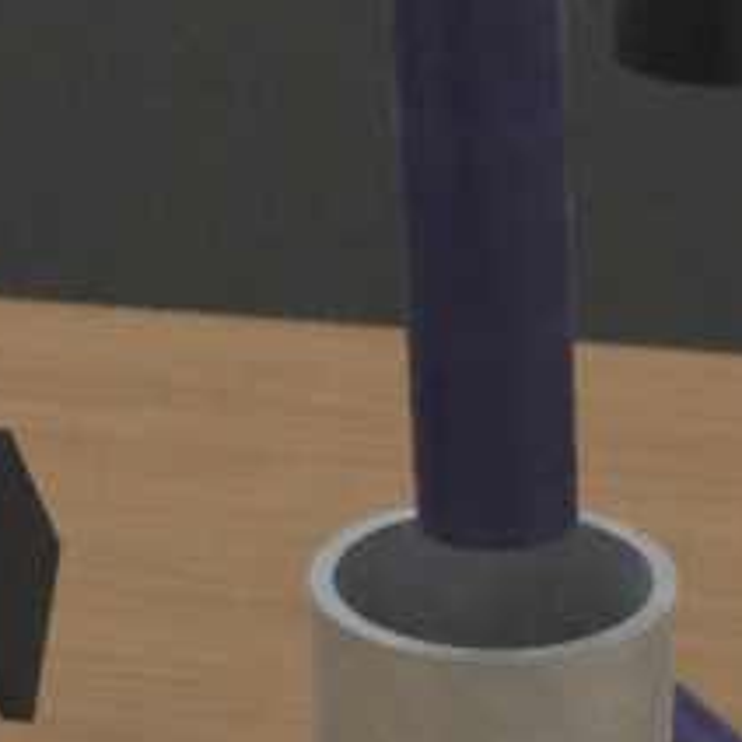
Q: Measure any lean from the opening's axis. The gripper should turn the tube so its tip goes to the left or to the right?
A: So the tip goes to the left.
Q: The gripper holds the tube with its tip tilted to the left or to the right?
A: The tip is tilted to the right.
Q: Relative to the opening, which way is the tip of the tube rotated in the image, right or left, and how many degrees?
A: Right, 3 degrees
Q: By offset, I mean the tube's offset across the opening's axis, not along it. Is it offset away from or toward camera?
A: Toward
